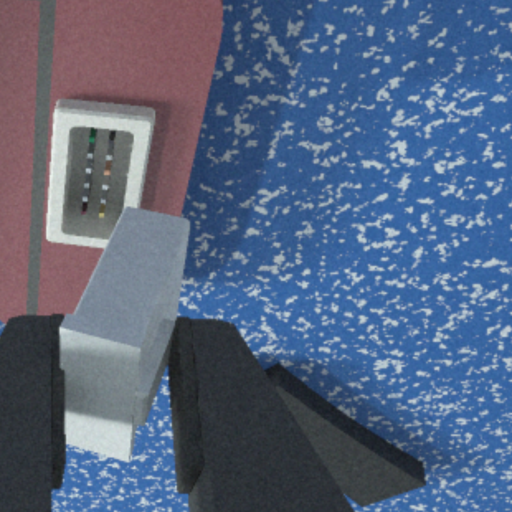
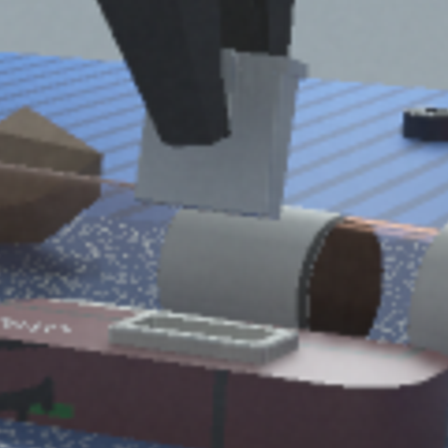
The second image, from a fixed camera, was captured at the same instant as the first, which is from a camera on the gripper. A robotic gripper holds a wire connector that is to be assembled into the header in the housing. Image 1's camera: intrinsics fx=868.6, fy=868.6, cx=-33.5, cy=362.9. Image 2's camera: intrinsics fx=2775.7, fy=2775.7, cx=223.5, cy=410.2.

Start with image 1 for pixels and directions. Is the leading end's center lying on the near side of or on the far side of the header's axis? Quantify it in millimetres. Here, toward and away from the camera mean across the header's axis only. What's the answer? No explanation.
Near side, 3.1 mm
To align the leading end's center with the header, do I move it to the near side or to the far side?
Far side
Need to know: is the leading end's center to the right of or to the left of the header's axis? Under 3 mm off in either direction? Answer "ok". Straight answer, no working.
Right
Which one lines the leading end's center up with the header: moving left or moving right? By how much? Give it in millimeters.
Left, 8.2 mm
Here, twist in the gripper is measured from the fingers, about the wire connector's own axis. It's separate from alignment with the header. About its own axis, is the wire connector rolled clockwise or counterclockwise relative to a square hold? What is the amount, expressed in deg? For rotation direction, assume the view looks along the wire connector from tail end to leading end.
Counterclockwise, 3.8°
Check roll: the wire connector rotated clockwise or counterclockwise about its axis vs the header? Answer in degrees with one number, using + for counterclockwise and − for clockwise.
3.9
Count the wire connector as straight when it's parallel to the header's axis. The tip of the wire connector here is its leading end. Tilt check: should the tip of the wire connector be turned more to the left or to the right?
left
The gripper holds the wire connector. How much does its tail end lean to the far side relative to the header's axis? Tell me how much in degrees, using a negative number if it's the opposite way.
-0.5
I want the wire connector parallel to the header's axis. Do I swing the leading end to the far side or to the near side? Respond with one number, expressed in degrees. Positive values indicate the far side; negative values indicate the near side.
-0.5
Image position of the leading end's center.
[151, 269]
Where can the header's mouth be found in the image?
[95, 186]
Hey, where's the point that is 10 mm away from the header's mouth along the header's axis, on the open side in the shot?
[86, 238]
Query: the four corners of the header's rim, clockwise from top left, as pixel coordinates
[69, 125], [135, 131], [118, 241], [60, 233]
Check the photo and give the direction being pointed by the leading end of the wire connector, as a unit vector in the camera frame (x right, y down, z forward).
[0.40, -0.73, 0.56]
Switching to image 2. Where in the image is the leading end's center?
[206, 210]
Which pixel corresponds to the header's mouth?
[204, 328]
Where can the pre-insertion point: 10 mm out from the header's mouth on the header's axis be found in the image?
[207, 254]
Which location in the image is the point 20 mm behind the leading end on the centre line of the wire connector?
[227, 55]
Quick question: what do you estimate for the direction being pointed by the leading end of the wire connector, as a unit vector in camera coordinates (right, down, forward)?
[-0.13, 0.99, 0.05]
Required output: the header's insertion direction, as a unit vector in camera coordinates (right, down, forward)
[-0.04, 0.97, 0.23]
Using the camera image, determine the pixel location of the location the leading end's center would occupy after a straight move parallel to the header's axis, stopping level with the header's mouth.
[200, 341]
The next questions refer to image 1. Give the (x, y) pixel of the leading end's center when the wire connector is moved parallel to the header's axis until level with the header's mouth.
[161, 174]
